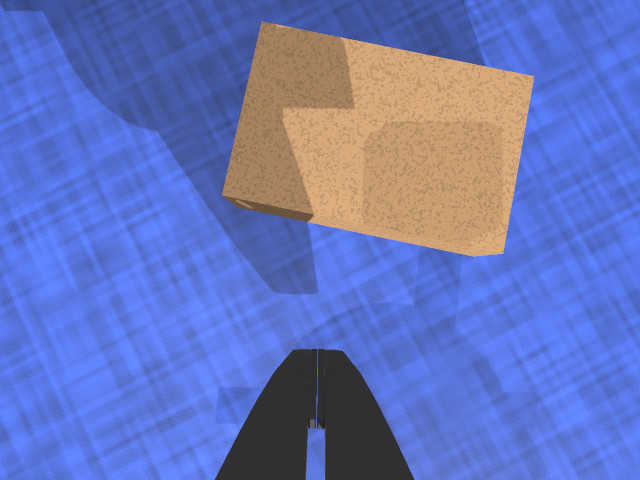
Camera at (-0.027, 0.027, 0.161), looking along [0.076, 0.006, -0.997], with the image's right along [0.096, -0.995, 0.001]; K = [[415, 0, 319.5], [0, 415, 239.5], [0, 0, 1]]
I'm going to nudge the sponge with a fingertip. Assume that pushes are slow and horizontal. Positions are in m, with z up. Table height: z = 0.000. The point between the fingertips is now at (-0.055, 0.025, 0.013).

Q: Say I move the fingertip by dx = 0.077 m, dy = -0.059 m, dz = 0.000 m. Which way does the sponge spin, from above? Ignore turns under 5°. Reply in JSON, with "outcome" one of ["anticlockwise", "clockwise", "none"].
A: {"outcome": "anticlockwise"}

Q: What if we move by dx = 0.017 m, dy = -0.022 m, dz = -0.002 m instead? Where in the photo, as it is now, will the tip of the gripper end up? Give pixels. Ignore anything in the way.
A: (382, 311)
